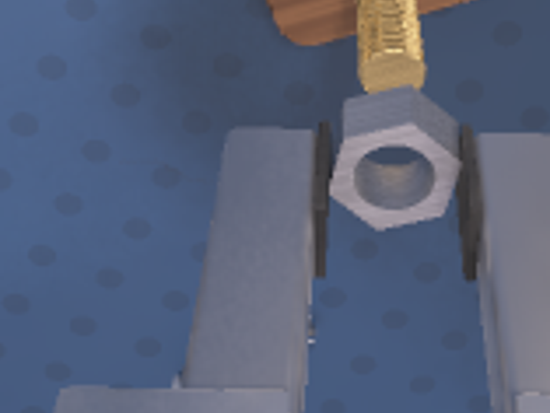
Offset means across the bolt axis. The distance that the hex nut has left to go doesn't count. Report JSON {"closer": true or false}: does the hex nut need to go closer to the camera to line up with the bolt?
{"closer": true}
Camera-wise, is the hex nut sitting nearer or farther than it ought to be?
farther
